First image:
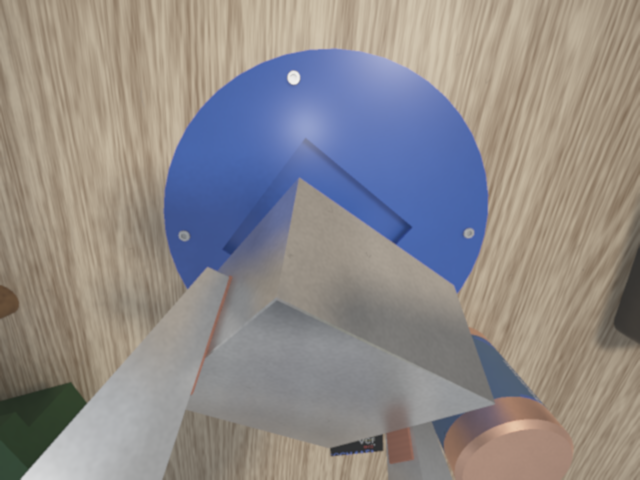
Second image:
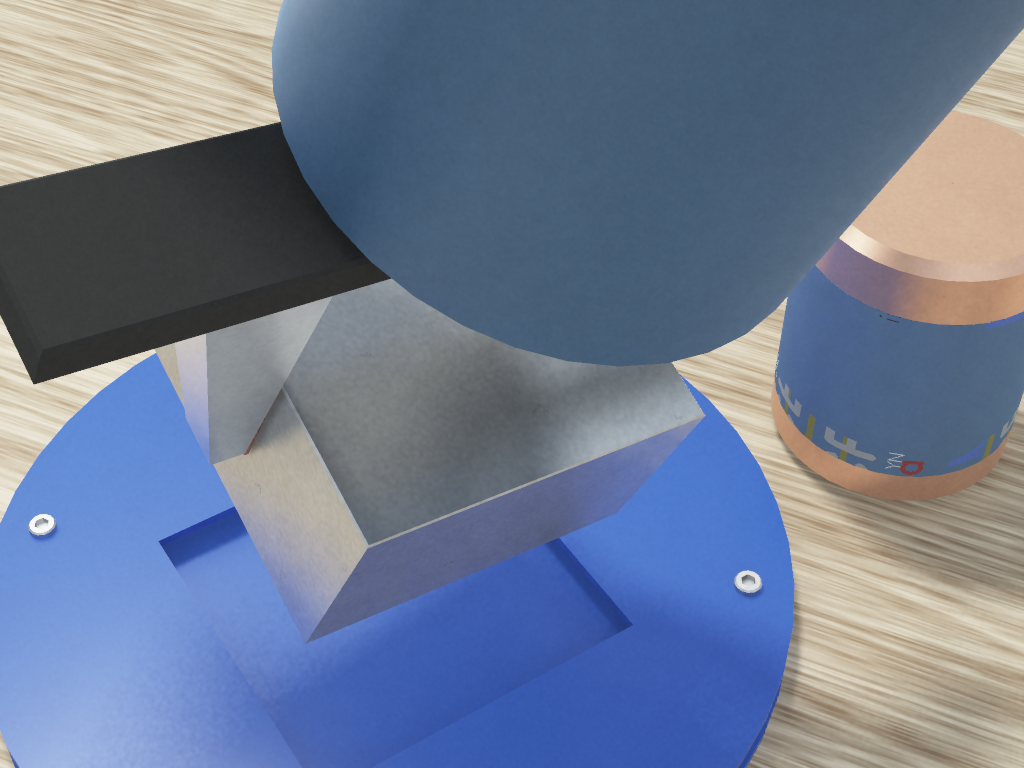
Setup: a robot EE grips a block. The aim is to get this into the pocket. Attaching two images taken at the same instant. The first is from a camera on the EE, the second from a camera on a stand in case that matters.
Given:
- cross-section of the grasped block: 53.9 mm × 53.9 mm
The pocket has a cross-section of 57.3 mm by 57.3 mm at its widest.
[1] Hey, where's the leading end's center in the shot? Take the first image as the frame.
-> (319, 289)
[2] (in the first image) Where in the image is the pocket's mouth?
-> (317, 238)
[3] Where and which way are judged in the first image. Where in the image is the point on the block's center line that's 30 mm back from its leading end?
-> (313, 396)
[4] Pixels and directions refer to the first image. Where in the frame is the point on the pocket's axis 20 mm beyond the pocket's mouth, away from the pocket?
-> (319, 257)
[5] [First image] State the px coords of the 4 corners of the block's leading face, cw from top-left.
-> (299, 176), (453, 284), (331, 351), (197, 292)
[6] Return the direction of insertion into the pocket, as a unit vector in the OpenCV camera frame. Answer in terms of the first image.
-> [-0.04, -0.35, 0.94]
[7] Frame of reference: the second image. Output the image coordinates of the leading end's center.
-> (382, 418)
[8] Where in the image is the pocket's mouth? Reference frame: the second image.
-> (390, 582)
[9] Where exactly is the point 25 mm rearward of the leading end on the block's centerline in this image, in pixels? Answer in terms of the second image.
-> (434, 330)
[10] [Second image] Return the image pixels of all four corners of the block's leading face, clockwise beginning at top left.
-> (138, 318), (448, 230), (616, 514), (304, 644)
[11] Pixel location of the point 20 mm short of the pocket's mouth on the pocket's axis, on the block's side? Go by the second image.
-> (384, 504)
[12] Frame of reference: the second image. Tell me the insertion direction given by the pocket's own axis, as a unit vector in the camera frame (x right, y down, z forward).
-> [-0.01, 0.70, 0.71]
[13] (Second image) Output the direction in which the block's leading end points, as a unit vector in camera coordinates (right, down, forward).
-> [-0.34, 0.50, 0.80]
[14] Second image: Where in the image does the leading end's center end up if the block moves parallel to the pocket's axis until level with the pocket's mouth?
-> (395, 587)
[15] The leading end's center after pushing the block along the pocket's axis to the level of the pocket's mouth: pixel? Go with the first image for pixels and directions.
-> (315, 240)
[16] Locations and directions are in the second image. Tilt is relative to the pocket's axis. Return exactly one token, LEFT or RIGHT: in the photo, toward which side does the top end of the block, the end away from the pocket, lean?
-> RIGHT
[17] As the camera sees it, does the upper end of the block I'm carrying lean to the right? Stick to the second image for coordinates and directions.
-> Yes
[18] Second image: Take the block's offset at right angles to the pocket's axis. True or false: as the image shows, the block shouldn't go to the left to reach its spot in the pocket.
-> False
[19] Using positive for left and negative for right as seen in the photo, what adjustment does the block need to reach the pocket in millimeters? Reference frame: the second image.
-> +1 mm
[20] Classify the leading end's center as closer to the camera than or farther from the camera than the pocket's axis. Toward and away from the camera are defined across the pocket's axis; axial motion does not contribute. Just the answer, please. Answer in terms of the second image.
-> closer
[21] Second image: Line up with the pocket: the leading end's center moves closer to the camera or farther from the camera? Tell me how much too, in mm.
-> farther, 1 mm
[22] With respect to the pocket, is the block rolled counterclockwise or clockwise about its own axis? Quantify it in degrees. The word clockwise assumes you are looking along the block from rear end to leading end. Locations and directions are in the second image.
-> 0°
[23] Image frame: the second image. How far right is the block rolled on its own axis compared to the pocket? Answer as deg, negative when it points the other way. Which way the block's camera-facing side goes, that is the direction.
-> 0
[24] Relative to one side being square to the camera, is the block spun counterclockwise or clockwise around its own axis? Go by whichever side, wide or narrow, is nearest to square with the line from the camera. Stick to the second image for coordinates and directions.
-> clockwise
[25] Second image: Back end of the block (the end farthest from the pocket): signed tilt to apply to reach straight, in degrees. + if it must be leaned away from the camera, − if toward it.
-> 15°
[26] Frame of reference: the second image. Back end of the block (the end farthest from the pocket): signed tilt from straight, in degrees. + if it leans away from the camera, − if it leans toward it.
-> -15°
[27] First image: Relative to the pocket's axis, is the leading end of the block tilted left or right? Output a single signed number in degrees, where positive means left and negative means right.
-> -7
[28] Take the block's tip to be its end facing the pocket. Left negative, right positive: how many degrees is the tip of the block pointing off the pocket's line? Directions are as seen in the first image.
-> 7°
